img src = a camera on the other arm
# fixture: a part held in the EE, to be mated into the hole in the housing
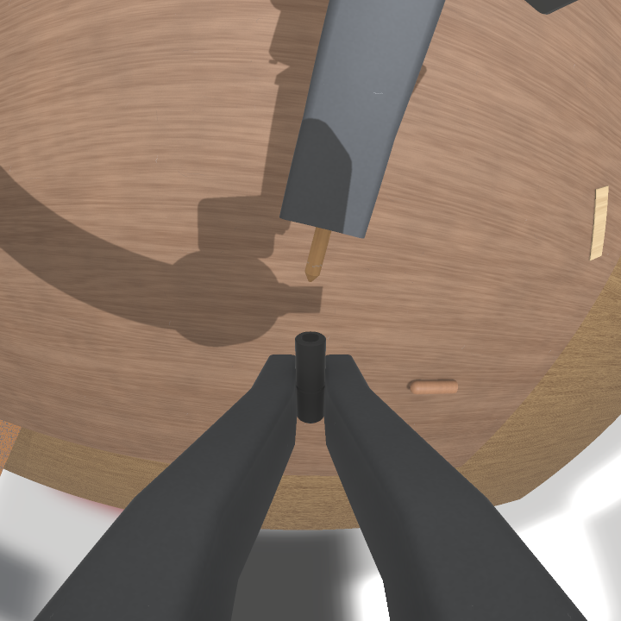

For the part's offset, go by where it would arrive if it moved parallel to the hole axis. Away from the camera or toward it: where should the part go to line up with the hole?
Toward it
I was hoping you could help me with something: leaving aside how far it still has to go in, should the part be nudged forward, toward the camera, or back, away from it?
forward
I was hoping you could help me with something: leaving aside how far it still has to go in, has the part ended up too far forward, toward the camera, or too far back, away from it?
back
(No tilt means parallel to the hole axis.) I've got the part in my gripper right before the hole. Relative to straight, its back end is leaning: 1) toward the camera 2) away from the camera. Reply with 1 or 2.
1
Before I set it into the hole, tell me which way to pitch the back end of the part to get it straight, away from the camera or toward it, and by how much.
Away from the camera by 4°
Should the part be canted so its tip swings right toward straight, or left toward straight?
Right
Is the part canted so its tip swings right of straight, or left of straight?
Left
